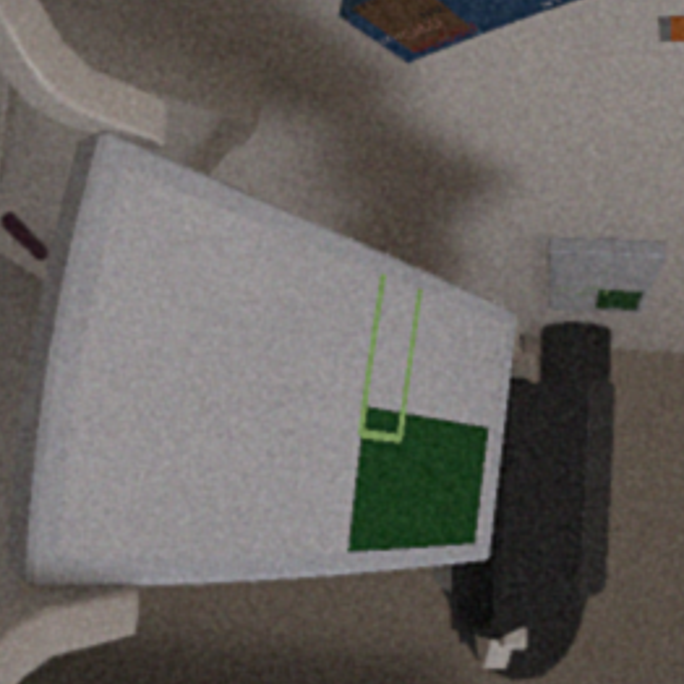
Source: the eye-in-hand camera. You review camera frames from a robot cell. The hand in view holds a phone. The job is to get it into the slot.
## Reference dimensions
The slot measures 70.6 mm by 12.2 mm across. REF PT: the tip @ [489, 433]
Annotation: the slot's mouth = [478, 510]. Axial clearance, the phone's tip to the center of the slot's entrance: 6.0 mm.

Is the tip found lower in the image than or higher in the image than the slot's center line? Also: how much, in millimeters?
Higher, 21.0 mm
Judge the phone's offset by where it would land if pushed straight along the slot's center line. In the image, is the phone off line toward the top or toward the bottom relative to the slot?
Toward the top
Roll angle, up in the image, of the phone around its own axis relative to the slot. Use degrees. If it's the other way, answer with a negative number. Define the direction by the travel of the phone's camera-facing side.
-1
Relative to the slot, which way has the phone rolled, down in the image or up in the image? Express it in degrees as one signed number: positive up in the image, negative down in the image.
-1
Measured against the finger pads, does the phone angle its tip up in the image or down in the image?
Down
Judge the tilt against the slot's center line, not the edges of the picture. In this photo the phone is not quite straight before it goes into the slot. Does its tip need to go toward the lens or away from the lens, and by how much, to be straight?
Toward the lens, 2°
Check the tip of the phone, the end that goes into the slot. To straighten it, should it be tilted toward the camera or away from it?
Toward the camera
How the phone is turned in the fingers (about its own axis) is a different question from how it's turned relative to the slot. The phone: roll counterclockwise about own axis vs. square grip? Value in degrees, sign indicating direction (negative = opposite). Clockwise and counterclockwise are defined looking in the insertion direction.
-1
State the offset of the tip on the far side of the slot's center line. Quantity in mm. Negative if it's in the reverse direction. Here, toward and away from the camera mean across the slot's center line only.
-11.2
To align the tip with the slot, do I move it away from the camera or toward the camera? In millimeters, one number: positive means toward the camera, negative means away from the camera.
-11.2
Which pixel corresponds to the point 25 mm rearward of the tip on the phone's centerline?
[435, 425]
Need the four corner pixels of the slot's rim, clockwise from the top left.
[465, 387], [501, 388], [492, 631], [457, 623]
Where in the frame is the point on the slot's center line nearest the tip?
[466, 513]
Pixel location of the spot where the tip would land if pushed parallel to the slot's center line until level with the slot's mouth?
[500, 433]
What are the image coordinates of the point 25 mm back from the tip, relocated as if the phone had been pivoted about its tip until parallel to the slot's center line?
[434, 436]
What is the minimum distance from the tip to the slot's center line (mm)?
23.8 mm
